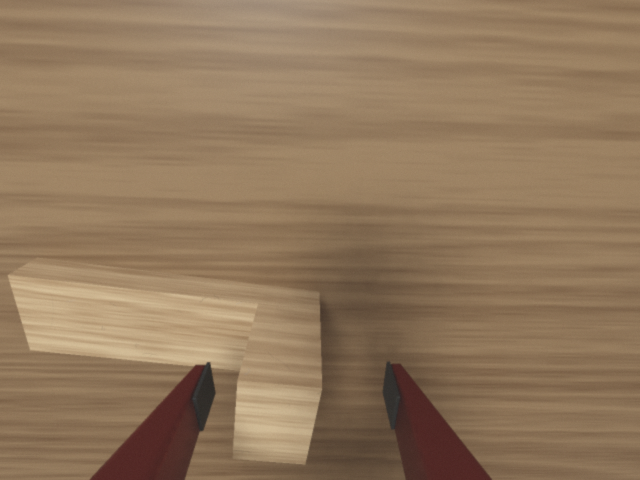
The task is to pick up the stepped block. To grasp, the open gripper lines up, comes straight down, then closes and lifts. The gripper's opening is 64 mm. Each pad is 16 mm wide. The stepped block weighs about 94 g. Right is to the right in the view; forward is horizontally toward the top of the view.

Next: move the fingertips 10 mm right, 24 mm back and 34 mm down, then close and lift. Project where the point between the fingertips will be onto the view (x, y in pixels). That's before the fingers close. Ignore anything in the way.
(323, 355)

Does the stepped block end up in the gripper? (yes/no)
no
